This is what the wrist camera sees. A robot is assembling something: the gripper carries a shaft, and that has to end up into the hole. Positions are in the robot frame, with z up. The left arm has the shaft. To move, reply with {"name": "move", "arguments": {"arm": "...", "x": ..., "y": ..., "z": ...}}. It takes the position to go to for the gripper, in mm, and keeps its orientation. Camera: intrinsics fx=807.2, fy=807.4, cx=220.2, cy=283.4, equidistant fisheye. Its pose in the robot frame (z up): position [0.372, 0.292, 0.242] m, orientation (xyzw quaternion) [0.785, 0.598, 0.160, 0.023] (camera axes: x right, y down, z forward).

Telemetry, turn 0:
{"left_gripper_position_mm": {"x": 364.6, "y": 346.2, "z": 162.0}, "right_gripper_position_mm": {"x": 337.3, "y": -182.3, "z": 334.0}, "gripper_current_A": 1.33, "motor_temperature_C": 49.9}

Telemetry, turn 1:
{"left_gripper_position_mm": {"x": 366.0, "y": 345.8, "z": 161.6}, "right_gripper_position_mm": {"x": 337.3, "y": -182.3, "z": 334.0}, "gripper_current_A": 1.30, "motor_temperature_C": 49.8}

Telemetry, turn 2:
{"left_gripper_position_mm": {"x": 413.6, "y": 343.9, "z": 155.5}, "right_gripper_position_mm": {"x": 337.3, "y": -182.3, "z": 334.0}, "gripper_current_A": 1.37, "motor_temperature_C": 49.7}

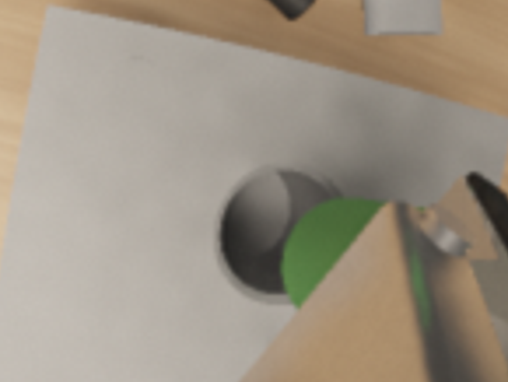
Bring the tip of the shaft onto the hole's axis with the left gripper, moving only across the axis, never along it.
{"name": "move", "arguments": {"arm": "left", "x": 411.4, "y": 340.1, "z": 155.5}}

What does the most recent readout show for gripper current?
1.37 A

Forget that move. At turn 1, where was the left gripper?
{"x": 366.0, "y": 345.8, "z": 161.6}
